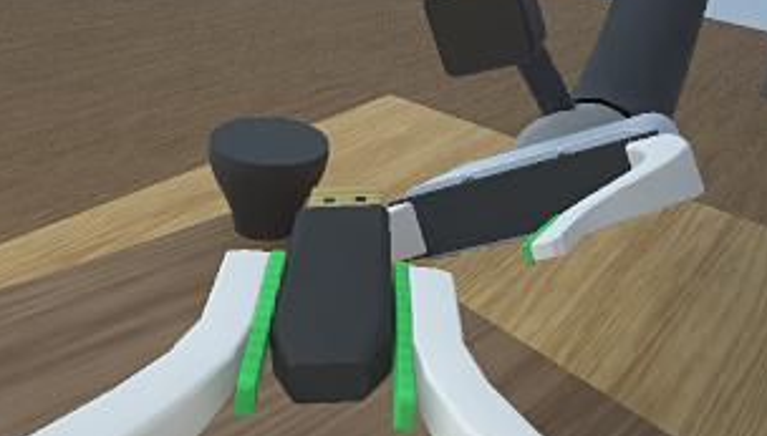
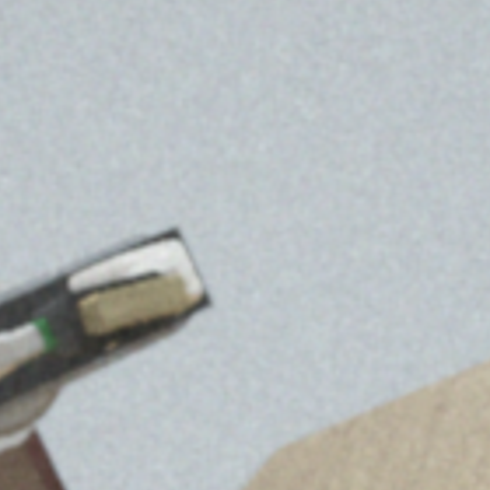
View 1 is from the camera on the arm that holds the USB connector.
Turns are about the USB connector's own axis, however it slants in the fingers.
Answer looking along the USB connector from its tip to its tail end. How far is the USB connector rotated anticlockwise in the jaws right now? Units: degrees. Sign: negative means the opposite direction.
-9
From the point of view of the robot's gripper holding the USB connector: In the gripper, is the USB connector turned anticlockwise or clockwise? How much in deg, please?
9° anticlockwise
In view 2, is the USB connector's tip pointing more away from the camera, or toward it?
Toward
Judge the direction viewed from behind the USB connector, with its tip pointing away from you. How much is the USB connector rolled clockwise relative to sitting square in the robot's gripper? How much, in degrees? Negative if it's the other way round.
-9
